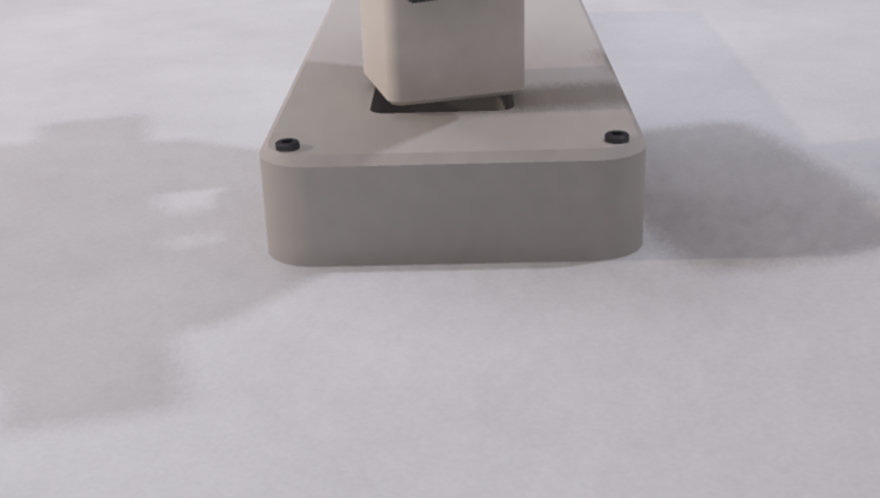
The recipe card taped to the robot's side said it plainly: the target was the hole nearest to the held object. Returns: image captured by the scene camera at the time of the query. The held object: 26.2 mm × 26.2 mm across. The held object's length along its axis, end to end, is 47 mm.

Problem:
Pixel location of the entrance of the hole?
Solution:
(442, 92)
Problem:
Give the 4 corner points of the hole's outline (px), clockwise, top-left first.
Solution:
(377, 76), (509, 73), (514, 110), (368, 113)
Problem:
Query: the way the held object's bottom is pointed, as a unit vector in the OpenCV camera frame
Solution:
[0.03, 0.92, 0.39]
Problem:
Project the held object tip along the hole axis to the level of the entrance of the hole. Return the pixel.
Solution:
(442, 92)
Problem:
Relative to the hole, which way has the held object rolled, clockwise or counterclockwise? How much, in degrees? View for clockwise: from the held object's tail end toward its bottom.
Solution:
15.8° counterclockwise
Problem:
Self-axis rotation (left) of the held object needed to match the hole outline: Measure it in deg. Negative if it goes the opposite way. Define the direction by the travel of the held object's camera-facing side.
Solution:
15.8
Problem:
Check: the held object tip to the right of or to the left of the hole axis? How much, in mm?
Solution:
0.1 mm left
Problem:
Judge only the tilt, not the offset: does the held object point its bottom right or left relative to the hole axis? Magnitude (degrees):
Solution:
0.0°
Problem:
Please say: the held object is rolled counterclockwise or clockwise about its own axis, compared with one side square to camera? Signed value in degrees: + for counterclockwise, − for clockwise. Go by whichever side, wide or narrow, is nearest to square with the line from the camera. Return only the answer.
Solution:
14.5
